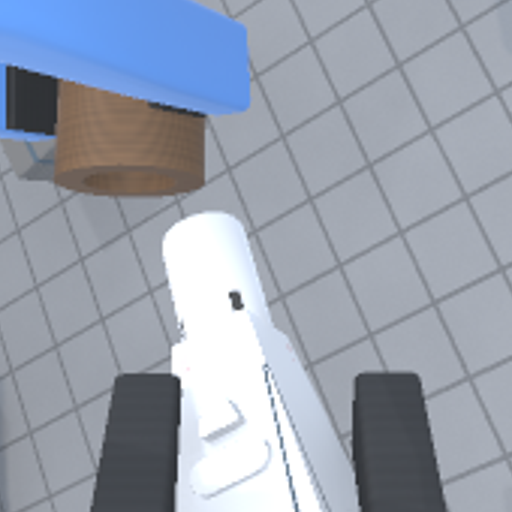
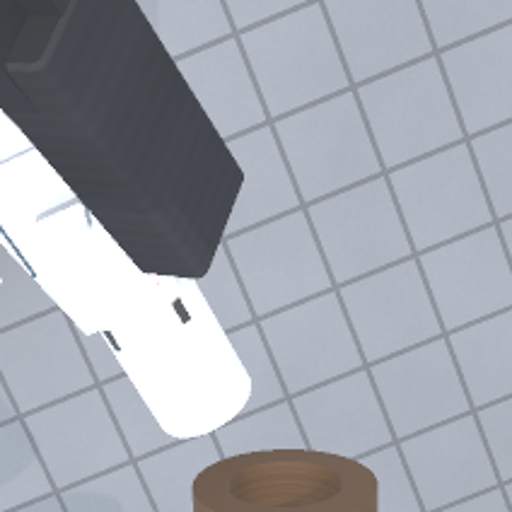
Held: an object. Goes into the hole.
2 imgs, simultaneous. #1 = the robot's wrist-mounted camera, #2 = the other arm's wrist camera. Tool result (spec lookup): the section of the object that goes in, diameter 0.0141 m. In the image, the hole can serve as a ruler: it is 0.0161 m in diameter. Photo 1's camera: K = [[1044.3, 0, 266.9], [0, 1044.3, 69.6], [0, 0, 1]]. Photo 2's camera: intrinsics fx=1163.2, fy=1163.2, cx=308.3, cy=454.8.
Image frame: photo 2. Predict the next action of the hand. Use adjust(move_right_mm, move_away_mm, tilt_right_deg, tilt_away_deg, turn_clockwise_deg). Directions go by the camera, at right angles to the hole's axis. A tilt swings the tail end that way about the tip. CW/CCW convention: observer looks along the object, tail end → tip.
adjust(10.4, -6.8, 24, 14, 0)
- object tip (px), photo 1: (202, 236)
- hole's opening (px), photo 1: (129, 182)
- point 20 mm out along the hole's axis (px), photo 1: (125, 302)
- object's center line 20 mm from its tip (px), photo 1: (230, 341)
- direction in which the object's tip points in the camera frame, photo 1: [-0.26, -0.71, 0.66]
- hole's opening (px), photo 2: (285, 483)
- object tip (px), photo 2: (207, 405)
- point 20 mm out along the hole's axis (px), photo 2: (282, 343)
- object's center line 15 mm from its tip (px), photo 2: (156, 320)
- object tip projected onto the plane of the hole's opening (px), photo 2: (210, 466)
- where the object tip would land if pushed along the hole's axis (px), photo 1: (203, 182)
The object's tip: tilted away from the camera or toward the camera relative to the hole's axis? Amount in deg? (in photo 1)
25° away
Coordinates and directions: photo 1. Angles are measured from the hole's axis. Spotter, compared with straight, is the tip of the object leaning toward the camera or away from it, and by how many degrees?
Away from the camera, 25°
